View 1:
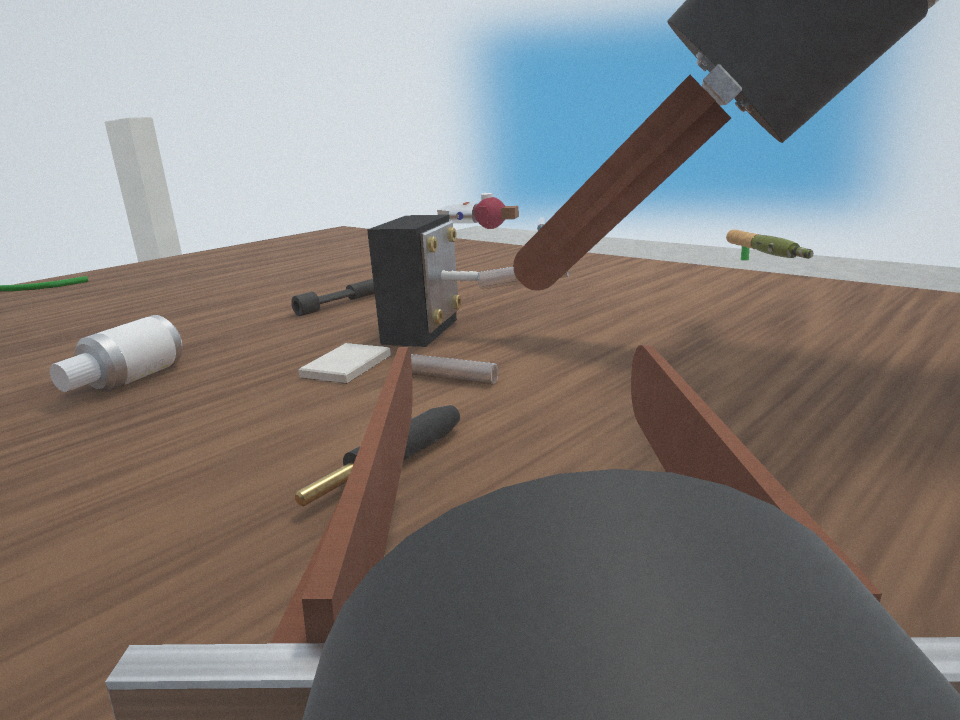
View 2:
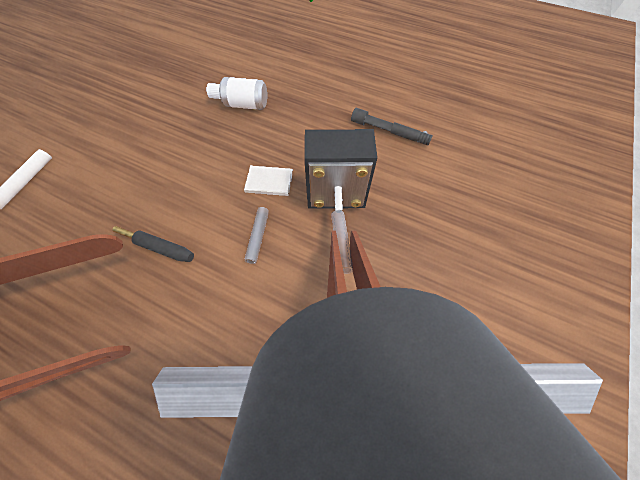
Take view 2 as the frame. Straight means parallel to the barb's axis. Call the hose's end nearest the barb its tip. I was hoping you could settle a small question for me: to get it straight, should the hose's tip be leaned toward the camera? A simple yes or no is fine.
Yes

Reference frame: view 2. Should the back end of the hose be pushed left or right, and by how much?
Left, 5°

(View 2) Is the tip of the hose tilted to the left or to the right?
The tip is tilted to the left.

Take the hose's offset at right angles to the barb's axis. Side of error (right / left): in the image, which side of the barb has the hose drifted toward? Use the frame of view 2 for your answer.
Left

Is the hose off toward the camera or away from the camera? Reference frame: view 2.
away from the camera

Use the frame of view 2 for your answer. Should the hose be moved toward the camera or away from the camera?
toward the camera

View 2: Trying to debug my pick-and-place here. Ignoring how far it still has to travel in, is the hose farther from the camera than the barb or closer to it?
Farther
